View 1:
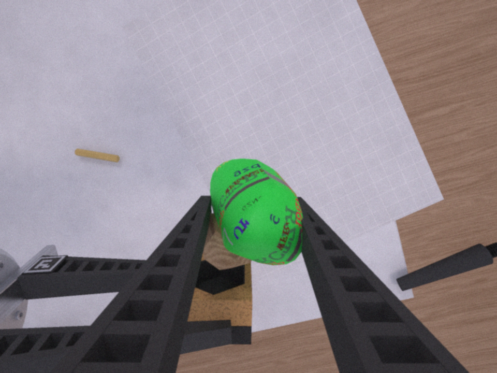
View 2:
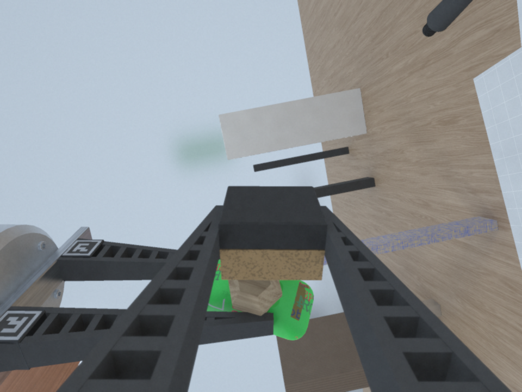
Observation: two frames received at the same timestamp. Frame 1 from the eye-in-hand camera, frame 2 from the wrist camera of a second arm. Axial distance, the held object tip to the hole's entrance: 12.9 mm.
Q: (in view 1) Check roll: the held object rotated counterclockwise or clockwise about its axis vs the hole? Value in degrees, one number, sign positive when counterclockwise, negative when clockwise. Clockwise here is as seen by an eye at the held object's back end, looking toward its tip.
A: 18
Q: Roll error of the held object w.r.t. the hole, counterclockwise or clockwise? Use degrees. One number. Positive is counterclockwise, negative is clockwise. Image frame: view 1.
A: 18
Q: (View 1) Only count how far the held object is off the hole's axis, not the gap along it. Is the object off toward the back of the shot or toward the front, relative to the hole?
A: Toward the front
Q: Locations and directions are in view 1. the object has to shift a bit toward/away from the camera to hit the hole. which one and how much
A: away, 7.1 mm
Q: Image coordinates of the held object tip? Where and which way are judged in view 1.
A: [216, 257]
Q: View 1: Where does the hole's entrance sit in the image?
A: [216, 273]
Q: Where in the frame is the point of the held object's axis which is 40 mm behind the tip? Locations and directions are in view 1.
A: [269, 183]
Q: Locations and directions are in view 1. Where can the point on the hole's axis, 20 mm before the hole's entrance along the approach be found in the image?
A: [215, 235]
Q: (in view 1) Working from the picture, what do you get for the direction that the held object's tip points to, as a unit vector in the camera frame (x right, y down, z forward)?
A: [-0.56, 0.80, 0.24]
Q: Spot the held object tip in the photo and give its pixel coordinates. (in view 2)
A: [253, 279]
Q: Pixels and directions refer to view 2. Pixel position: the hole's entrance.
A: [270, 254]
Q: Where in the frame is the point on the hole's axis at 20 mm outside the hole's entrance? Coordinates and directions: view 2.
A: [269, 293]
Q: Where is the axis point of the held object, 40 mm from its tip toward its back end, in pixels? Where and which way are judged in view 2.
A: [257, 303]
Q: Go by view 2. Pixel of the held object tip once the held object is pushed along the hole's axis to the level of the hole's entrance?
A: [253, 253]
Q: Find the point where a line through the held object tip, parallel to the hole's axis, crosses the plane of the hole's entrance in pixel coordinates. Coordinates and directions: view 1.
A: [216, 282]
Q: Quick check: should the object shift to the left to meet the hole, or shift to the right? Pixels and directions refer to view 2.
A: It should shift to the right.
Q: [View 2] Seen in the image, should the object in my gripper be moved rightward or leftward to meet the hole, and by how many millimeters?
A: Rightward, 7.1 mm
